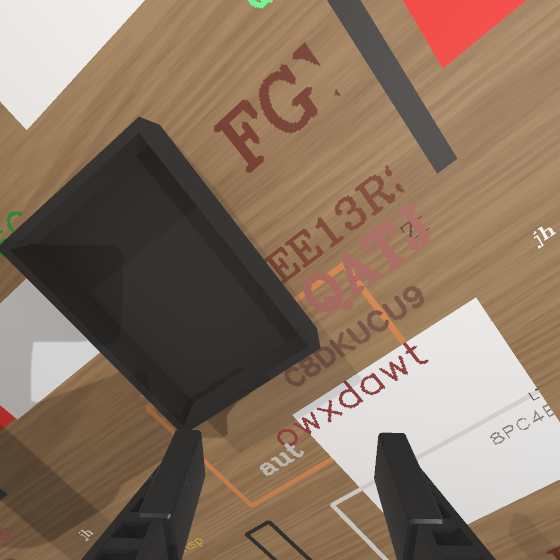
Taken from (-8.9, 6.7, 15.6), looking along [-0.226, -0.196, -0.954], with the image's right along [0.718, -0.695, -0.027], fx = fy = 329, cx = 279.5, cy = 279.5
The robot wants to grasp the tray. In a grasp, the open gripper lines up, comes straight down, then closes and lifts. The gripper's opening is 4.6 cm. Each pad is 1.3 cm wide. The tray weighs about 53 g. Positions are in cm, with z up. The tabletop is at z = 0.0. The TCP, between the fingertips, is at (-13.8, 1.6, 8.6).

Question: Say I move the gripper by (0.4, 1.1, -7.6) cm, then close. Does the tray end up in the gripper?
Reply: Yes.

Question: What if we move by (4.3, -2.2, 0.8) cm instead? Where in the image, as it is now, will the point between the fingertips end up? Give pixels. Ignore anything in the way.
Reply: (494, 438)

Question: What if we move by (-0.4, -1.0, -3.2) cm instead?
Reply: (300, 407)

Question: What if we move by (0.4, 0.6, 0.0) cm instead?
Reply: (285, 431)

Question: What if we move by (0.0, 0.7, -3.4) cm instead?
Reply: (276, 368)

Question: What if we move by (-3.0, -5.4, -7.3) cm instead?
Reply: (318, 435)

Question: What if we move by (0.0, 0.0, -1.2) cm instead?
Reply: (289, 423)

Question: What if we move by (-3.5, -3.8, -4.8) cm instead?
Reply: (290, 459)
